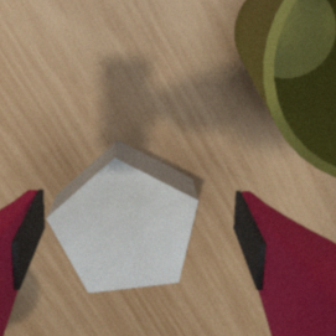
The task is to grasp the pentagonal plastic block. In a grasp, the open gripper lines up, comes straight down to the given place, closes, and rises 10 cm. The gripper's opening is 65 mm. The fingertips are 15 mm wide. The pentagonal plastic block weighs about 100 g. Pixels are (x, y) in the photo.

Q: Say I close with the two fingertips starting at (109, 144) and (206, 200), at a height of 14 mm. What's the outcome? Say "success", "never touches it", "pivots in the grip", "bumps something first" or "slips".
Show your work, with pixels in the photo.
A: Way in: clear.
The fingers overlap it by 11 mm from their tips.
Width at the pads: 56 mm
Once gripped, the pads press on it about 20° from head-on.
Weight: about 100 g
Center of mass: (126, 218), 33 mm horizontally from the middle of where it's gripped
The pads can hold that.
Answer: success
